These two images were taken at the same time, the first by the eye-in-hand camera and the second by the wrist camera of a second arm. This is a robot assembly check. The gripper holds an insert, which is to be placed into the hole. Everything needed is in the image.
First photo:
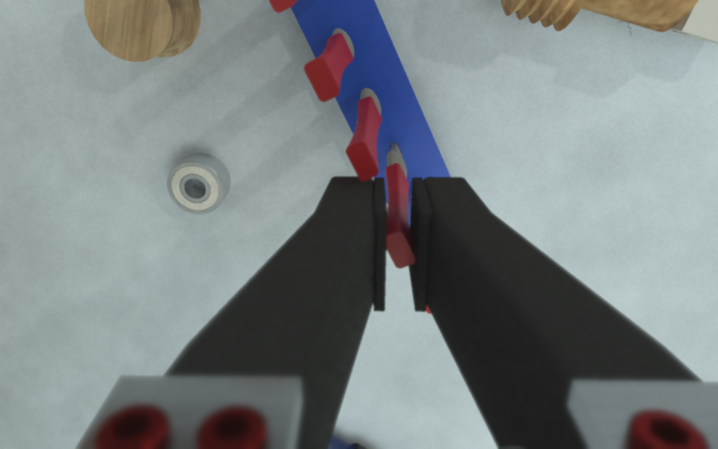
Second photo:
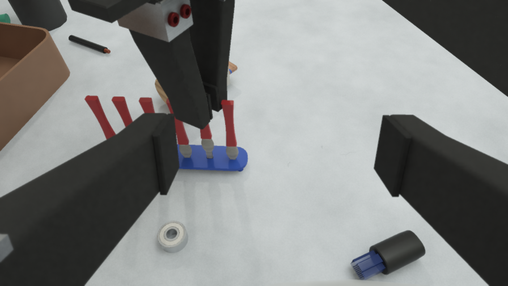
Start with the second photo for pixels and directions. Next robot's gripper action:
It's lined up and straight, so push it straight in.
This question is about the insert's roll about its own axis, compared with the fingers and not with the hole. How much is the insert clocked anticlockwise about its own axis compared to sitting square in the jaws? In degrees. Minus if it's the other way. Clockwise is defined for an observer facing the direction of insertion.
26
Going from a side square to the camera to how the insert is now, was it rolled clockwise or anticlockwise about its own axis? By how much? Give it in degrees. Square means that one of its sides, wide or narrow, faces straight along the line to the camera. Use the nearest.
Unclear from this view: somewhere between 52° clockwise and 4° clockwise. I'd look again from closer, or from another side.
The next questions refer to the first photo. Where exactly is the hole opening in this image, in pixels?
(396, 150)
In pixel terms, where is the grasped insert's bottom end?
(396, 150)
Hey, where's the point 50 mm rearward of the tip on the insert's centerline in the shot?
(398, 220)
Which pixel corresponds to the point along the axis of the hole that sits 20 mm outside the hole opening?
(396, 172)
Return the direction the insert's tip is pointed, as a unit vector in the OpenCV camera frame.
[0.05, -0.43, 0.90]
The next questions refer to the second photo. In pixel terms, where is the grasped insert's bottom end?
(210, 157)
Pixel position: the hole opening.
(209, 157)
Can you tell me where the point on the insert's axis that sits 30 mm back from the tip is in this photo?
(205, 130)
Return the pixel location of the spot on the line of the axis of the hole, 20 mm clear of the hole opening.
(206, 140)
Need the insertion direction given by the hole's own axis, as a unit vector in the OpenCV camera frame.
[0.01, 0.64, 0.77]
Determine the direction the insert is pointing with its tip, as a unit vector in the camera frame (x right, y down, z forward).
[0.01, 0.64, 0.77]
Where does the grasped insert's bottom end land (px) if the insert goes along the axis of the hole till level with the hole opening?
(210, 157)
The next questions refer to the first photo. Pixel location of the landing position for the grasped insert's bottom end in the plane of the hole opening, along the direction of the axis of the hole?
(396, 150)
